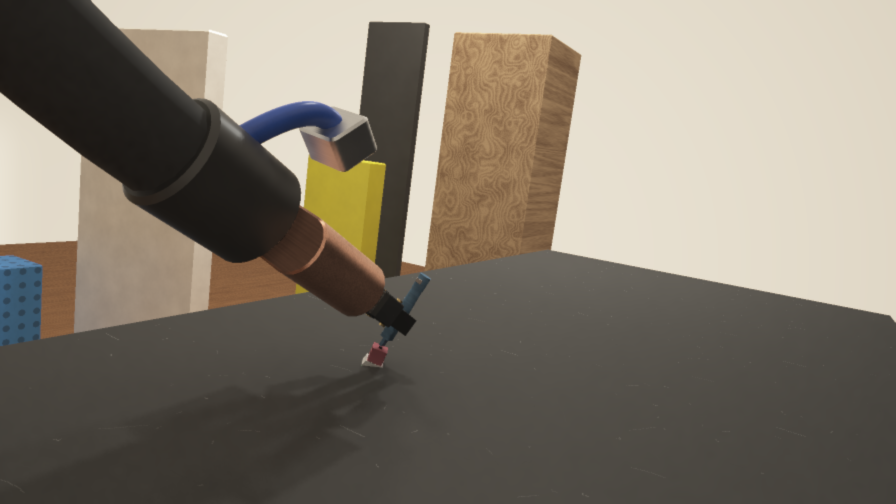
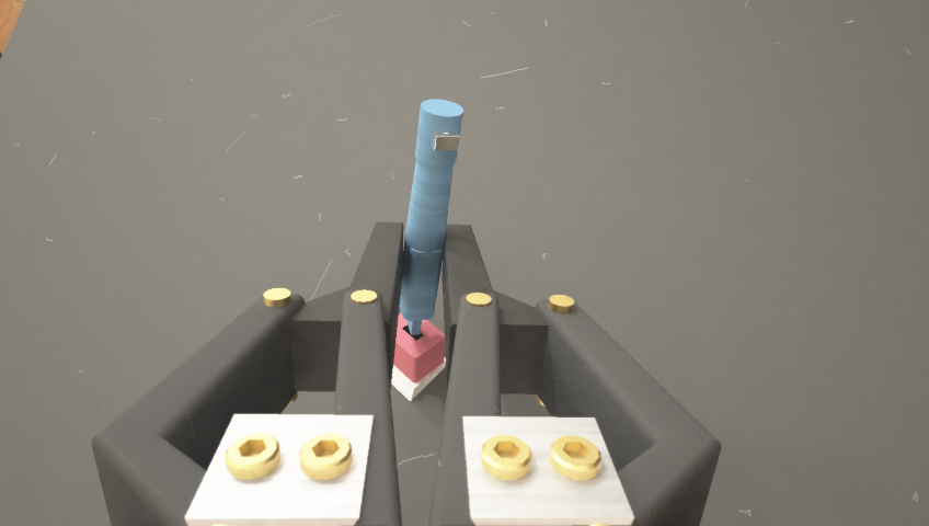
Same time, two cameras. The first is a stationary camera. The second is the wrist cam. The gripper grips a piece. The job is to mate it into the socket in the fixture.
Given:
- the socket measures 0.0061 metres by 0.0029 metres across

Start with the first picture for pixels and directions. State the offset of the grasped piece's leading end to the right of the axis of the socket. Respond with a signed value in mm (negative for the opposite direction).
0.0
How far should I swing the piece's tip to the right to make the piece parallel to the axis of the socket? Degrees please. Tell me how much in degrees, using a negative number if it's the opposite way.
8
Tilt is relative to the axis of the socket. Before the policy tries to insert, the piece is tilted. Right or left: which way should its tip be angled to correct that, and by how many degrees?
Right, 8 degrees
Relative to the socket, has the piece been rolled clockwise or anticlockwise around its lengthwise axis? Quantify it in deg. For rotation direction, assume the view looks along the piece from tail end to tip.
clockwise, 29°
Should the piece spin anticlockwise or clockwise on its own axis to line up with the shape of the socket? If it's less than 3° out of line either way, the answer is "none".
anticlockwise
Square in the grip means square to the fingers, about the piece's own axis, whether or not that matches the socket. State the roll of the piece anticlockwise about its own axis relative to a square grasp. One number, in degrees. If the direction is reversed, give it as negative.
15
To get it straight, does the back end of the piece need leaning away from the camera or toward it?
Toward the camera
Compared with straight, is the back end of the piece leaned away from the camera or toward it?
Away from the camera
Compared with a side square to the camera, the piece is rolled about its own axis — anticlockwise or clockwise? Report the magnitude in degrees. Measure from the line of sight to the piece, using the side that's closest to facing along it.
Can't tell exactly from this view: probably between 53° clockwise and 9° anticlockwise. I'd look again from closer, or from another side.
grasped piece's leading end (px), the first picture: (381, 345)
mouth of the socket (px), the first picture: (380, 347)
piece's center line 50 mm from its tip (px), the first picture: (415, 291)
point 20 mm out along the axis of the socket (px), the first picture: (391, 324)
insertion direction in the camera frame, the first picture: [-0.42, 0.90, 0.13]
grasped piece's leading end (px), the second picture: (413, 327)
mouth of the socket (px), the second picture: (413, 331)
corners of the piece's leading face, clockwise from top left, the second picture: (406, 321), (415, 320), (420, 334), (410, 335)
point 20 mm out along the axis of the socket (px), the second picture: (413, 280)
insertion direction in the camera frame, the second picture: [-0.06, 0.75, 0.66]
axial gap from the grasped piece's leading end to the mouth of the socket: 1.7 mm
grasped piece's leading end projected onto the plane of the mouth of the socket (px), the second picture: (413, 331)
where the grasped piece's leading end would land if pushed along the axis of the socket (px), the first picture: (380, 347)
